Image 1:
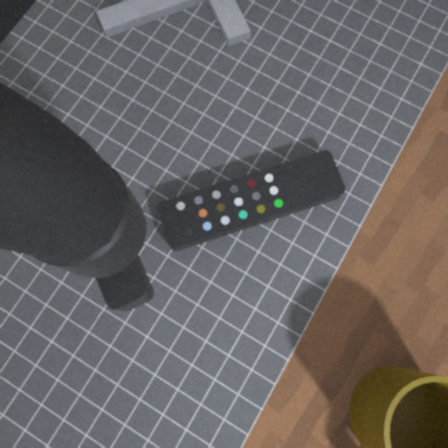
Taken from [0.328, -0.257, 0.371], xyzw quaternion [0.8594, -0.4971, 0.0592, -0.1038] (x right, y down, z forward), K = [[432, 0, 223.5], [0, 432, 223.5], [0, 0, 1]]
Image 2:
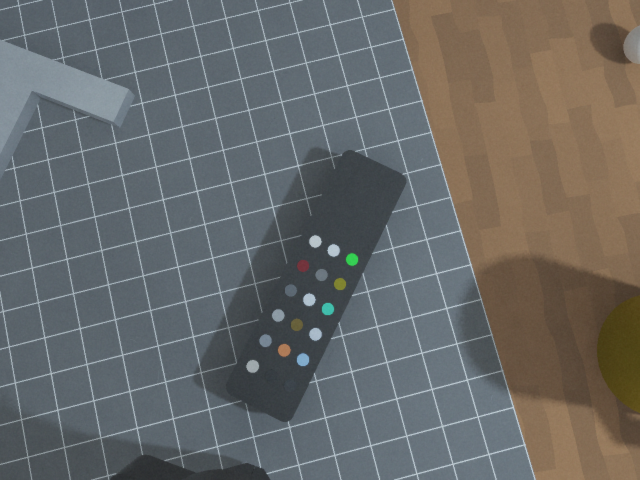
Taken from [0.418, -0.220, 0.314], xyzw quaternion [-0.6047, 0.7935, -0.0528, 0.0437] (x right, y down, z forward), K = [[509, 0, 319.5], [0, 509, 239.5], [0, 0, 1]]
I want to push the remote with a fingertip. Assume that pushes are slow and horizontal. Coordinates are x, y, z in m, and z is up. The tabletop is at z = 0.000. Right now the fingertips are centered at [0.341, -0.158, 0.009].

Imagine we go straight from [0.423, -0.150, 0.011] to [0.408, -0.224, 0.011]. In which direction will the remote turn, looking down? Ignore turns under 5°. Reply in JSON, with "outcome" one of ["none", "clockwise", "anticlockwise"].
{"outcome": "anticlockwise"}
